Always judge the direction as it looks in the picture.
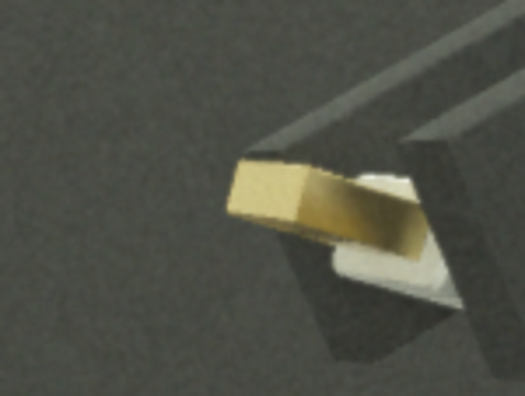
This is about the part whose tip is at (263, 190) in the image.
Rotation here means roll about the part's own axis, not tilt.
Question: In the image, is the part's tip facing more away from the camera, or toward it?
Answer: toward
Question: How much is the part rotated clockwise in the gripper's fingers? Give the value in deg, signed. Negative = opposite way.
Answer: +4
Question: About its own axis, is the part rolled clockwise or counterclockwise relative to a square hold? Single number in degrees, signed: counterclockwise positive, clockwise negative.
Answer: -4
